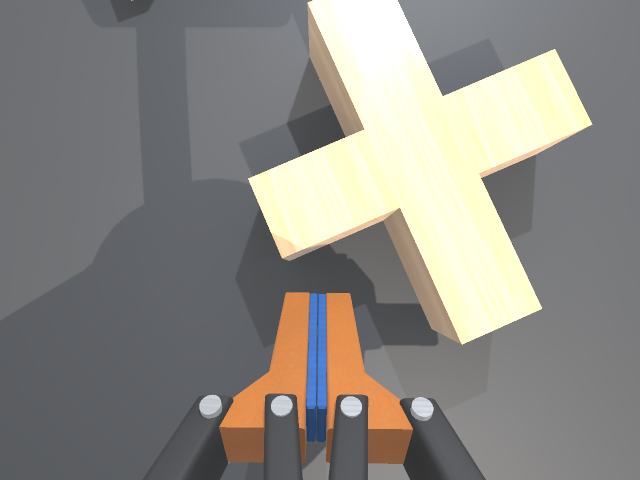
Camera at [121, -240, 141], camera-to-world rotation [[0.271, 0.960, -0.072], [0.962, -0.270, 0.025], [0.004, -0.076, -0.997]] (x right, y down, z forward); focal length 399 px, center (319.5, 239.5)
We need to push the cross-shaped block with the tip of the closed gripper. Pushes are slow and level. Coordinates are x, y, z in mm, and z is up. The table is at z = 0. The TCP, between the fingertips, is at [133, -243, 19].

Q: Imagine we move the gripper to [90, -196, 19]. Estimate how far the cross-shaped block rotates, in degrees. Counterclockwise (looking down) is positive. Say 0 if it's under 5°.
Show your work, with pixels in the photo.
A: The push goes from [317, 310] to [426, 137].
In the photo, it goes mostly up.
The center of mass is at [409, 165]. Projected to the push's height, it's at [412, 161].
The push's line passes through the center of mass.
Pushing up, through the center of mass, slides it with almost no turn.
Answer: 0

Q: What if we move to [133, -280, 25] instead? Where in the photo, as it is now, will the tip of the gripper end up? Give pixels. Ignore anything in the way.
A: [192, 348]

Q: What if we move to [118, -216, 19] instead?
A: [390, 240]
